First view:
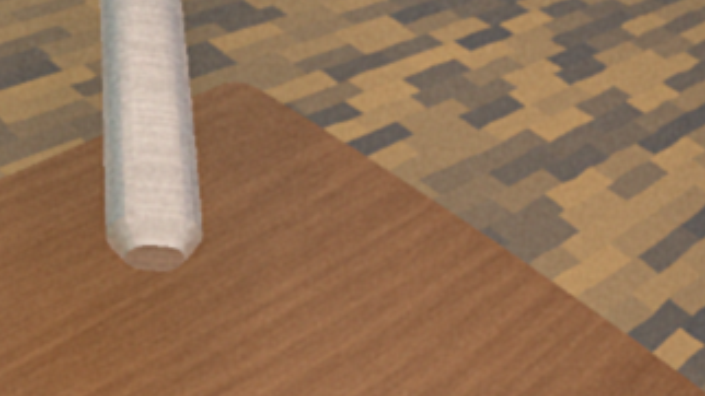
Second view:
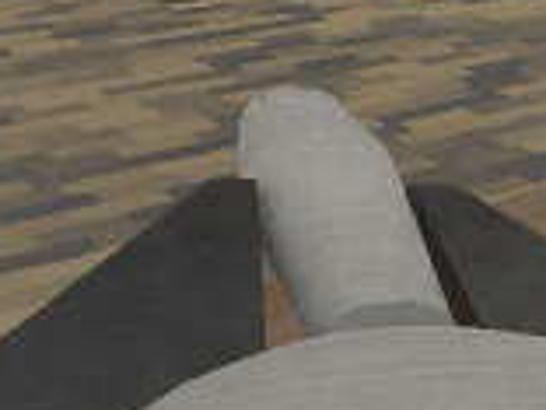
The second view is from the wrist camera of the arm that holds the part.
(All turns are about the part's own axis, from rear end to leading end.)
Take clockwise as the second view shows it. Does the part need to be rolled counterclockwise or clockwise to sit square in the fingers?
clockwise

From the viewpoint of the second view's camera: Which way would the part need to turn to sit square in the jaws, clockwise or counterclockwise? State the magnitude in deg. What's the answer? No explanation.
clockwise, 5°

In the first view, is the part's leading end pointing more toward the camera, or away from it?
toward

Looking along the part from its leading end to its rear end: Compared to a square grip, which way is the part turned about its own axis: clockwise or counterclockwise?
clockwise
